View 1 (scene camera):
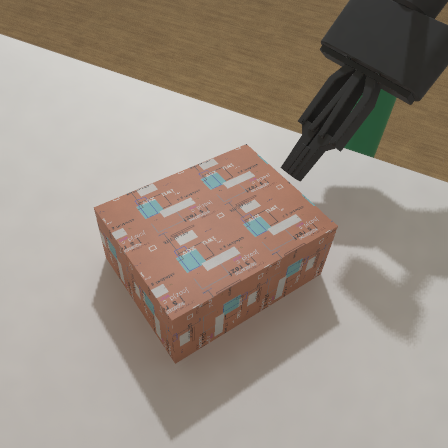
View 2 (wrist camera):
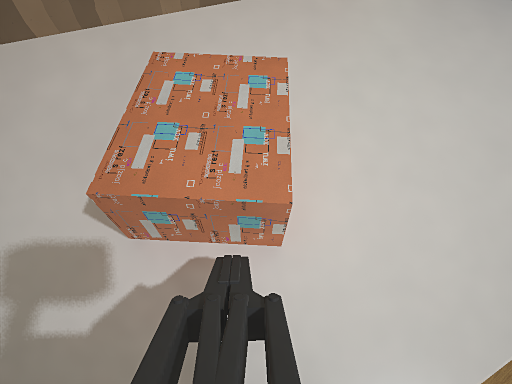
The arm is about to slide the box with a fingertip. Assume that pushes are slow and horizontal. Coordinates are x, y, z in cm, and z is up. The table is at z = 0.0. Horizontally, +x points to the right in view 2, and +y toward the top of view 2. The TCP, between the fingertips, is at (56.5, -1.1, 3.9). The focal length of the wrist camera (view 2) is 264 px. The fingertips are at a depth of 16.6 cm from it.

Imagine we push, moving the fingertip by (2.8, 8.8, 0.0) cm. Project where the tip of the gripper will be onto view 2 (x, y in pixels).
(272, 161)

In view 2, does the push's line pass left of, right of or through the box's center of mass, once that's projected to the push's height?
Right of it

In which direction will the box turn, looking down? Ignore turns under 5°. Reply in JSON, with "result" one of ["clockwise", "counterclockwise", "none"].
{"result": "counterclockwise"}

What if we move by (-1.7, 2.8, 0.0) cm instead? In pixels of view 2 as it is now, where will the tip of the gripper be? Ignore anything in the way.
(209, 228)

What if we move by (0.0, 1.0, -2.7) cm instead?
(235, 267)

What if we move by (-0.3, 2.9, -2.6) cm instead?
(232, 242)

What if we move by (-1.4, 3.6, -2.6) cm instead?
(219, 233)

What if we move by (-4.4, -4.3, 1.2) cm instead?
(139, 347)

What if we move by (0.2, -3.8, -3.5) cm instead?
(235, 343)

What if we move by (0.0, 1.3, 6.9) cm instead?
(225, 191)
